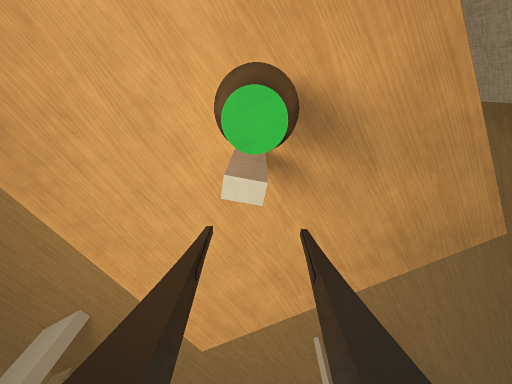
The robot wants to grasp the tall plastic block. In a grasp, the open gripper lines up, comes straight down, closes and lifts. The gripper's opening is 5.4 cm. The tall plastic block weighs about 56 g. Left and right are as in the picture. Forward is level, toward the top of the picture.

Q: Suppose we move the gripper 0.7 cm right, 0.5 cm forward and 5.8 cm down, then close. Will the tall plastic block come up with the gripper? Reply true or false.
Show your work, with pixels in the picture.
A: Open fingertips: (234, 184) and (298, 186)
Their height above the table: 7.5 cm
Way in: a finger hits the tall plastic block at (230, 199).
Answer: false

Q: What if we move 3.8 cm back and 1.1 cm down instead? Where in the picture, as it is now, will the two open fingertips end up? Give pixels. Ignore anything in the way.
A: (220, 262) and (293, 265)

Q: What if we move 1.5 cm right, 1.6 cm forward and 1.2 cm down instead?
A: (237, 198) and (322, 200)
